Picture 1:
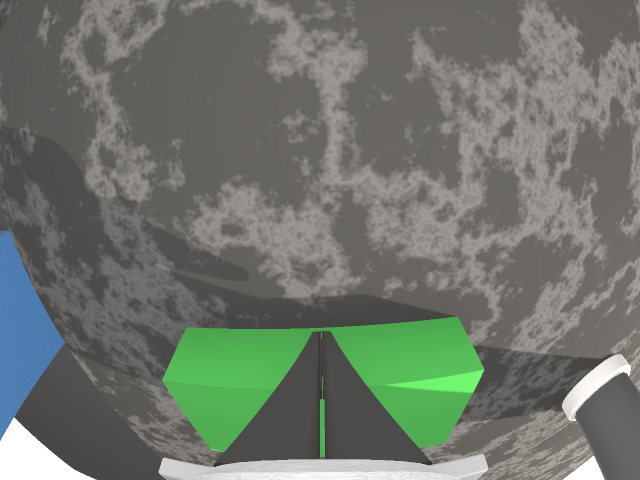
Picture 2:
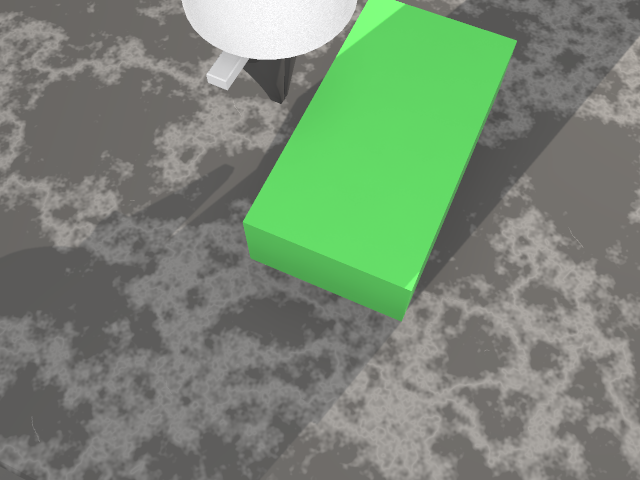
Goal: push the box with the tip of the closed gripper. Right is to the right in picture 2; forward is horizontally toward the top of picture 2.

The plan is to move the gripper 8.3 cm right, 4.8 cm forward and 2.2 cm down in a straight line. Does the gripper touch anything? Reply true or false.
true
